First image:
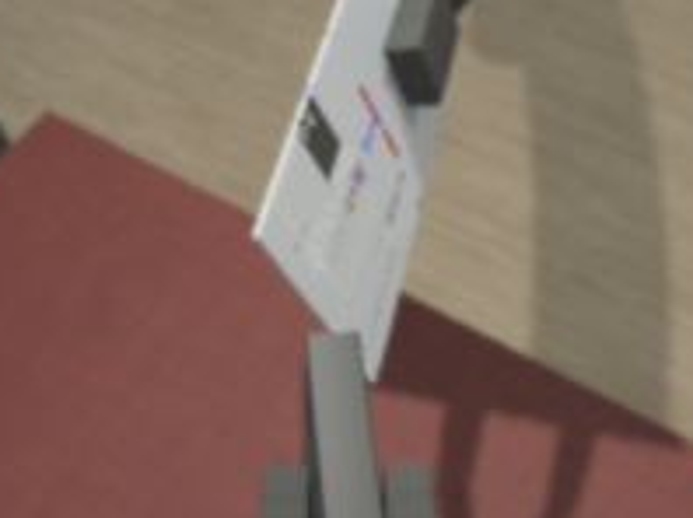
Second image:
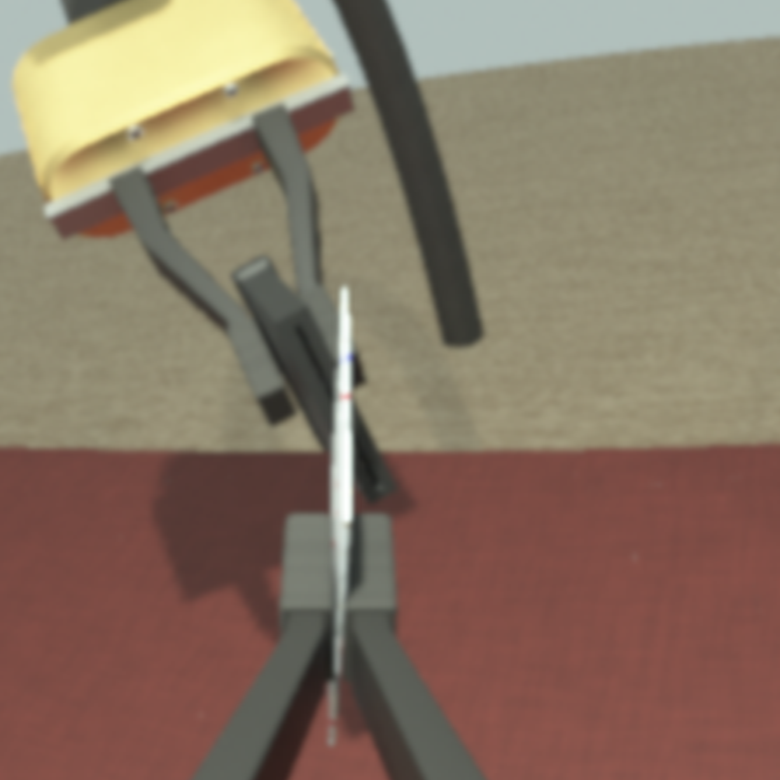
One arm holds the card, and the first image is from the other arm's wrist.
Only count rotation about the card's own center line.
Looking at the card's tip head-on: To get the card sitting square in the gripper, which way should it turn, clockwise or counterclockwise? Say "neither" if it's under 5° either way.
neither
